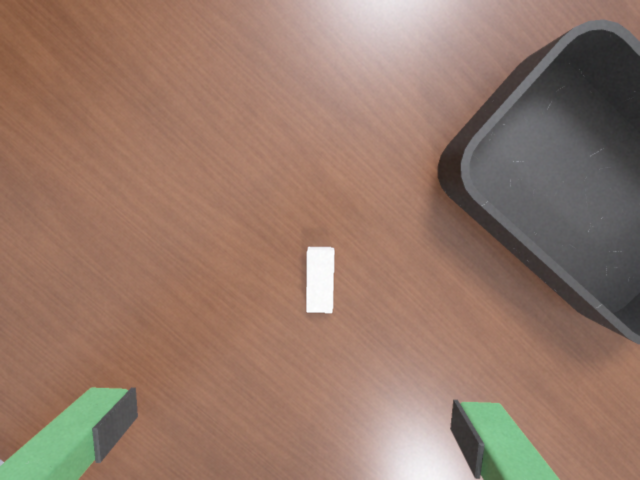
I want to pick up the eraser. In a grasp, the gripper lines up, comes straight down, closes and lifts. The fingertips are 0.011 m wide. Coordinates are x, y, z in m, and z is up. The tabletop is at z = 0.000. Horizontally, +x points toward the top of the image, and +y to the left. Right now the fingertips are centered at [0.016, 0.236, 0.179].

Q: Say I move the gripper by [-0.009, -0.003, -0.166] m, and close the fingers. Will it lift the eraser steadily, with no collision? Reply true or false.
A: false
